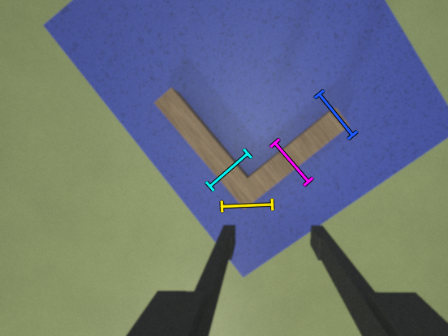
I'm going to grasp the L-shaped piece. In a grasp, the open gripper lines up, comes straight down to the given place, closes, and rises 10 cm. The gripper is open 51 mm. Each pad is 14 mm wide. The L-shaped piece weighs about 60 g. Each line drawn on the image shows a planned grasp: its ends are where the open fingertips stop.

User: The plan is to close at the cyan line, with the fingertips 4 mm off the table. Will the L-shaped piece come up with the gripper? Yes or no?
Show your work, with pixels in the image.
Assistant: Open fingertips: (209, 186) and (247, 153)
Way in: clear.
The fingers overlap it by 16 mm from their tips.
Width at the pads: 20 mm
Once gripped, the pads press on it head-on.
Weight: about 60 g
Center of mass: (249, 151), 27 mm horizontally from the middle of where it's gripped
The pads can hold that.
Answer: Yes
